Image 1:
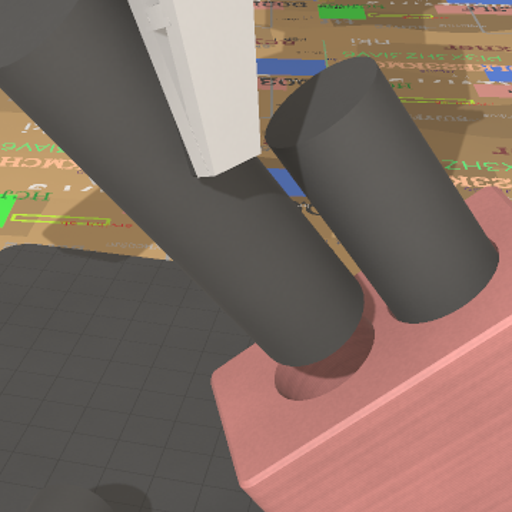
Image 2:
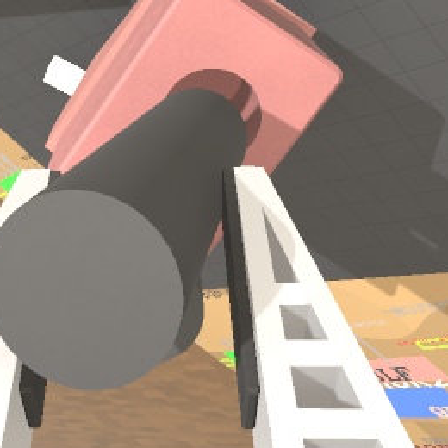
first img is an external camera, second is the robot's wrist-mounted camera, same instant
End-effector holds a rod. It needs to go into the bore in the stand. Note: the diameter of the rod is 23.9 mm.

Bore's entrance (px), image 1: (323, 356)
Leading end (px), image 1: (311, 317)
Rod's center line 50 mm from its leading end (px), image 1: (181, 174)
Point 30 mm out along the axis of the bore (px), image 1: (247, 263)
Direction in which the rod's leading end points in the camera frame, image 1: [0.62, 0.44, 0.66]
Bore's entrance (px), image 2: (211, 116)
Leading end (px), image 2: (196, 138)
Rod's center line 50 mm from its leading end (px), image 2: (154, 193)
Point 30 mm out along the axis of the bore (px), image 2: (221, 160)
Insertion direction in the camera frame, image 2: [0.04, -0.25, 0.97]
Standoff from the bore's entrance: 12.1 mm
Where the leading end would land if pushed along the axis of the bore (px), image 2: (193, 122)
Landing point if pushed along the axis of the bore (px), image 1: (340, 353)
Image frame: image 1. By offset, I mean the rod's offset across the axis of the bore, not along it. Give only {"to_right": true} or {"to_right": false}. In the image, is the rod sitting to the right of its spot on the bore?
{"to_right": true}
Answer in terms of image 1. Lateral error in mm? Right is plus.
3.2 mm
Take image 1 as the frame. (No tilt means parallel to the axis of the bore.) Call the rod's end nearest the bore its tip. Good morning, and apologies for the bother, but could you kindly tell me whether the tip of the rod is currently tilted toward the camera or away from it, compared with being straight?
Away
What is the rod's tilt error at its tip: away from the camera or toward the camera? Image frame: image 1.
The tip is off by 14° away from the camera.
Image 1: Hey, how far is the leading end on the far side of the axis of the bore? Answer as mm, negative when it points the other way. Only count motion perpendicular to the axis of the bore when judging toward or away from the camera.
-3.3
